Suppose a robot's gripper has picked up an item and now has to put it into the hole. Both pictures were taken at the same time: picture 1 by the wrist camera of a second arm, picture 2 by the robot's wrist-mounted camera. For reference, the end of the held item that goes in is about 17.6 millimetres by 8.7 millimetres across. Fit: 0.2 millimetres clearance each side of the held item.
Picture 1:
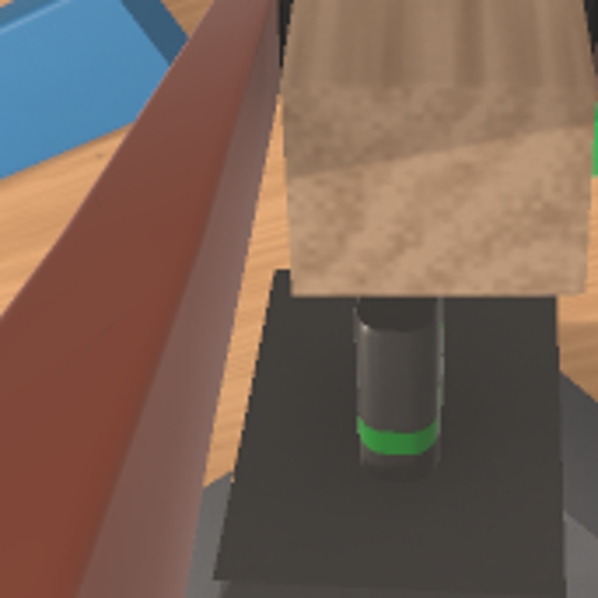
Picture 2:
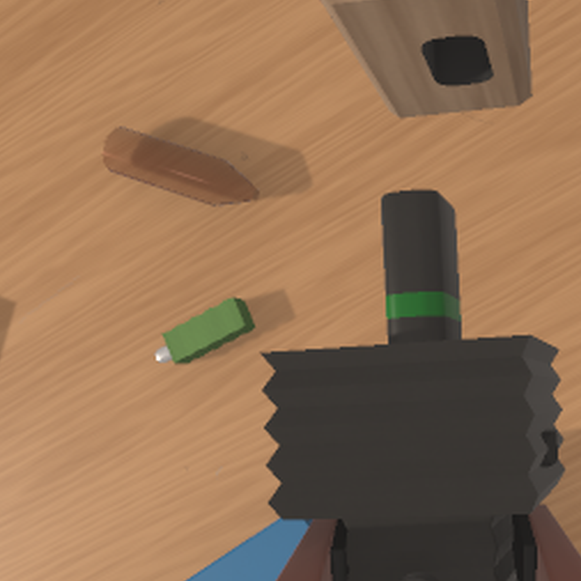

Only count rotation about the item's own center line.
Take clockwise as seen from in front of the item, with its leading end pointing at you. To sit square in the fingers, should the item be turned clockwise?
no
